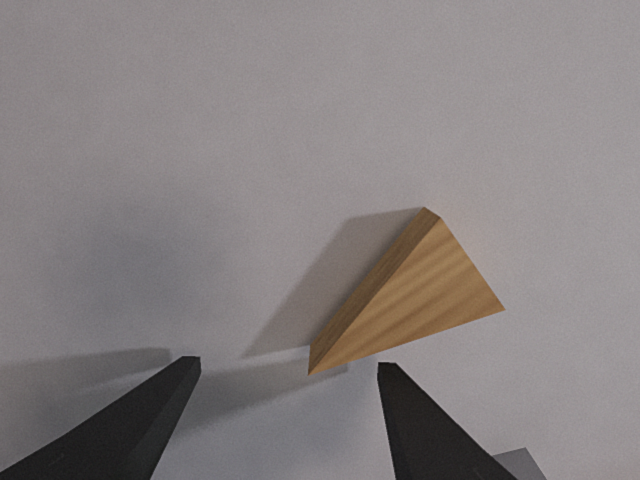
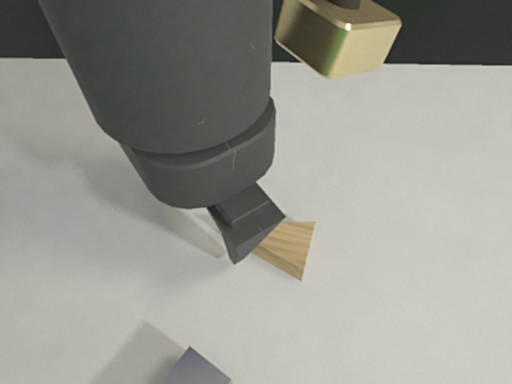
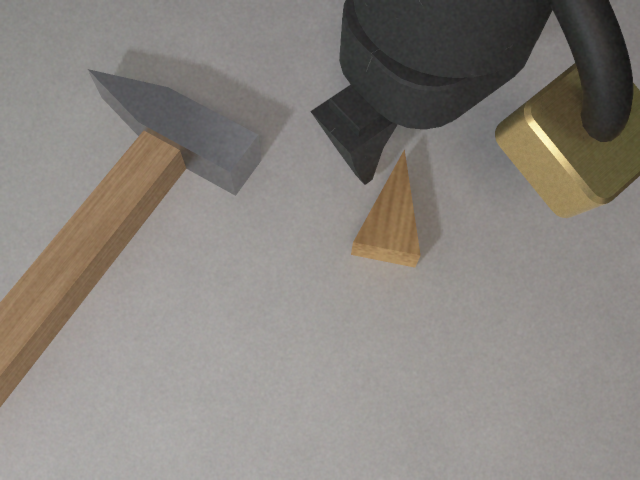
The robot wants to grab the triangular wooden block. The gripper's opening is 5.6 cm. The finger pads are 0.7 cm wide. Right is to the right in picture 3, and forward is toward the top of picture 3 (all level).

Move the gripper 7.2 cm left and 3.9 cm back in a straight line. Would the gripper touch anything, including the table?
No
